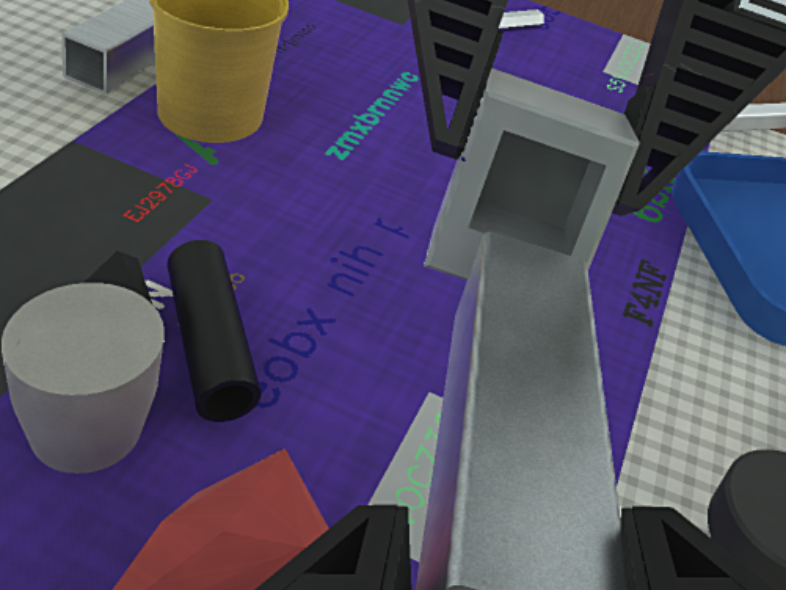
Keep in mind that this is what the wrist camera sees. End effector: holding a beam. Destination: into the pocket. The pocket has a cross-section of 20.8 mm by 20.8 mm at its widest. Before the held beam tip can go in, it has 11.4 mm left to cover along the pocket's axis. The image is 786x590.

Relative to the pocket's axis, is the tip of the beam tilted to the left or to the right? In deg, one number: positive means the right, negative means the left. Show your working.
Tip at (520,292)
50 mm back along its center line: (517,467)
If it were straight, that would be at (521,438)
The difference has a component of 5.2 px to the left
At about 7.43 px/mm, that's 5.2 / 7.43 = 0.7 mm
Its back end leans asin(0.7 / 50) = 1° that way, so its tip points to the right
So: 1

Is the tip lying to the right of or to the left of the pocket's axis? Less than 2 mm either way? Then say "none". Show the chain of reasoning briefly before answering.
Tip at (520,292), pocket at (536,197)
Gap along the axis ≈ 11.4 mm
Pushed straight in, it lands at (520,269)
Its miss has a component of 18.9 px to the left
Scale that way ≈ 5.14 px/mm
Offset = 18.9 / 5.14 = 3.7 mm
So: Left

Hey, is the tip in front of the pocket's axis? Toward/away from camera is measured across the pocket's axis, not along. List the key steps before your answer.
Tip at (520,292), pocket at (536,197)
Gap along the axis ≈ 11.4 mm
Pushed straight in, it lands at (520,269)
Its miss has a component of 71.8 px away from the viewer
Scale that way ≈ 4.86 px/mm
Offset = 71.8 / 4.86 = 14.8 mm
So: No

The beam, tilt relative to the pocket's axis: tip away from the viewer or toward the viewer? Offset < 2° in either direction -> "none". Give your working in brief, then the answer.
Tip at (520,292)
50 mm back along its center line: (517,467)
If it were straight, that would be at (521,438)
The difference has a component of 29.3 px away from the viewer
At about 6.59 px/mm, that's 29.3 / 6.59 = 4.4 mm
Its back end leans asin(4.4 / 50) = 5° that way, so its tip points toward the viewer
So: Toward
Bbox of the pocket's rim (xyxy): [468, 129, 606, 262]
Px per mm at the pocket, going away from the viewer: 5.0
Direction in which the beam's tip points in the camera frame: [0.06, -0.34, 0.94]
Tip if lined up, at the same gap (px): (537,215)
